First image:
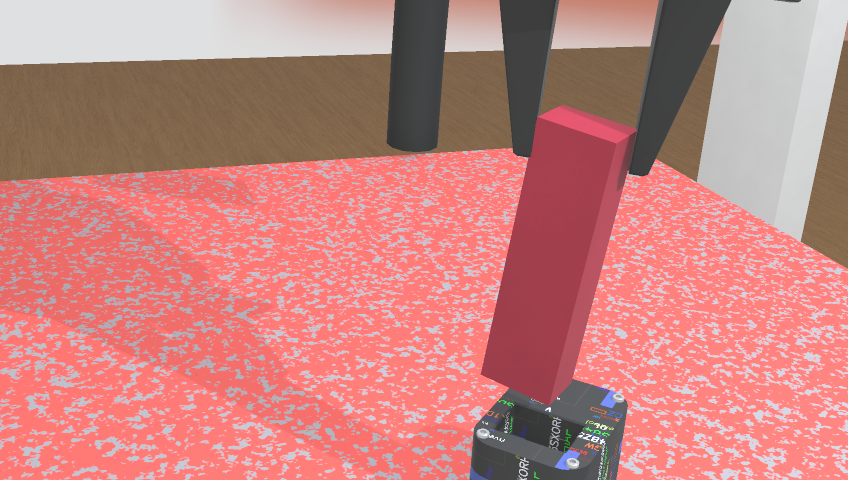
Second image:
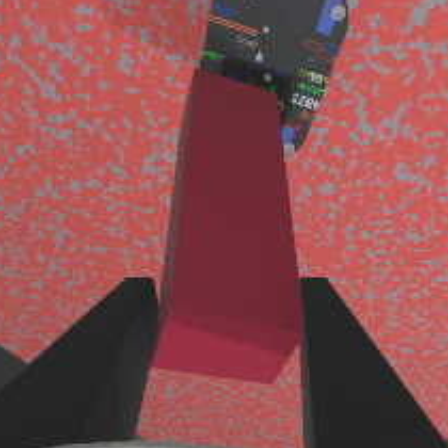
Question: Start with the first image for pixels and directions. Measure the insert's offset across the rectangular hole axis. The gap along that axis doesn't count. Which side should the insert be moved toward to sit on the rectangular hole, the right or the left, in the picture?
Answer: right

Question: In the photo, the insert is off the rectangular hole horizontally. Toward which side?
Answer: The left side

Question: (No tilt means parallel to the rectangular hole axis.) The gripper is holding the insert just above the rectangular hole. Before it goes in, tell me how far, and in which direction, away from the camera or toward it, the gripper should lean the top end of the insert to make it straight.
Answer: 2.0 degrees, away from the camera

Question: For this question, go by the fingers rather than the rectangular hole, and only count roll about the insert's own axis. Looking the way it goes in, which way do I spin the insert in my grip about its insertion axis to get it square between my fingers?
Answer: Counterclockwise

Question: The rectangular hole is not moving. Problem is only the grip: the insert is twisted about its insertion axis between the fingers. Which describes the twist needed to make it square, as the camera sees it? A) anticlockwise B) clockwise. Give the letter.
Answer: A

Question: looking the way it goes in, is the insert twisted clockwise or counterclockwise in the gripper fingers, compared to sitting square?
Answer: clockwise

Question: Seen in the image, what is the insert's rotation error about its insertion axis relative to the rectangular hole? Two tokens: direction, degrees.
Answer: clockwise 2.8

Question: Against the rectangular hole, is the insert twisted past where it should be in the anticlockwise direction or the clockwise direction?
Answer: clockwise

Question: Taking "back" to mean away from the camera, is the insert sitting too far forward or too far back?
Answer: too far back

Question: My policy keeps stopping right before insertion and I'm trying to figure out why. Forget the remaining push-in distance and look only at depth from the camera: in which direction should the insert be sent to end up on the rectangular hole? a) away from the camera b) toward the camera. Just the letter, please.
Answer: b

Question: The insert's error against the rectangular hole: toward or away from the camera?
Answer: Away

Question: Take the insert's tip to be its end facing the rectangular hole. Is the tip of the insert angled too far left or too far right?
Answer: Too far left

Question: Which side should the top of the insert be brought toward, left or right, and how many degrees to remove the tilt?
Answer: Left, 6.4°
